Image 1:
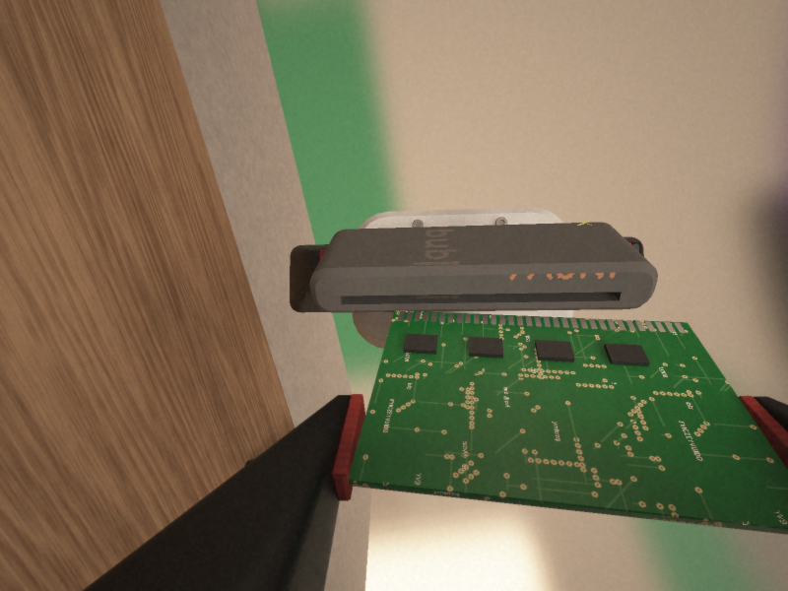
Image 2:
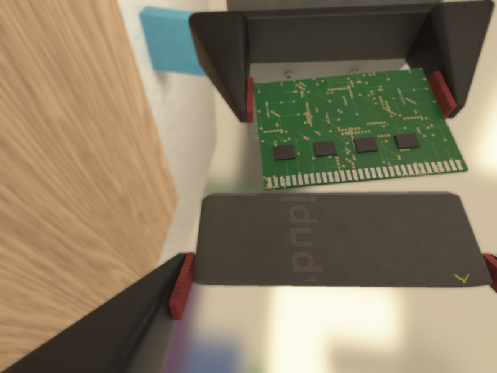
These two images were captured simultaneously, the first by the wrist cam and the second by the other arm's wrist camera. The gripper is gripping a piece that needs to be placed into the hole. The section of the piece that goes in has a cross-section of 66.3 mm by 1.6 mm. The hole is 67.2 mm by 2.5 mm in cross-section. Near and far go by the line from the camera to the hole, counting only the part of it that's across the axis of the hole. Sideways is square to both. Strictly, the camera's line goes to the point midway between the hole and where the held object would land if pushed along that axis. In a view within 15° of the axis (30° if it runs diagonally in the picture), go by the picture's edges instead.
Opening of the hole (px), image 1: [476, 298]
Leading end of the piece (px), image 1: [532, 318]
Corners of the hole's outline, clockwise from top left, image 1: [341, 296], [619, 291], [617, 301], [343, 304]
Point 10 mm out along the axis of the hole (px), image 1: [481, 321]
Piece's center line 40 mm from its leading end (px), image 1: [560, 473]
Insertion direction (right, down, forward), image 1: [0.06, -0.51, 0.86]
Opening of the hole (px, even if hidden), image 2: [325, 196]
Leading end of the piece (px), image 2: [365, 180]
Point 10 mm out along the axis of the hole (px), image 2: [321, 170]
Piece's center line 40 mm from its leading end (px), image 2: [339, 87]
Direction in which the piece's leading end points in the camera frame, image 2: [0.08, 0.91, -0.40]
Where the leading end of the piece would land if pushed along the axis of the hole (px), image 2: [367, 191]
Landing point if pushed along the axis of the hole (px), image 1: [529, 309]

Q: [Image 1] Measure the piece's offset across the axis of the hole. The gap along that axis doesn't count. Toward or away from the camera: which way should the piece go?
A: Toward the camera

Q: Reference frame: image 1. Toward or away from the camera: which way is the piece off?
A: Away from the camera

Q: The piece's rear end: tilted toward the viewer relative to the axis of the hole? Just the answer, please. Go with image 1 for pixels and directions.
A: No

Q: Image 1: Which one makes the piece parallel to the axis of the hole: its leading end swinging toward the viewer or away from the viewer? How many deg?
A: Away, 2 deg

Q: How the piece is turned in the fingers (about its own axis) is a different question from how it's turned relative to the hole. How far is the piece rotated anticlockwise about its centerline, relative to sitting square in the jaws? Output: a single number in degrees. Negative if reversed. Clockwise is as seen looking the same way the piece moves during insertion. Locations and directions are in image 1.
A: 0

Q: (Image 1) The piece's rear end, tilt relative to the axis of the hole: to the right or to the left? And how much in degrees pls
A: Left, 6 deg

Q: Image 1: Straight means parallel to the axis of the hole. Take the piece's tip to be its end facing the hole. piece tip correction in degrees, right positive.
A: -6

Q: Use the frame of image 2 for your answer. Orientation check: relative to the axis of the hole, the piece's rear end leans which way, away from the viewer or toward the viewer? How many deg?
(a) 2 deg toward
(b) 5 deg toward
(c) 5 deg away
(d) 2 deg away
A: b

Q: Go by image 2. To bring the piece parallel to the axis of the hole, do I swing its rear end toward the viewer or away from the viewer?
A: Away
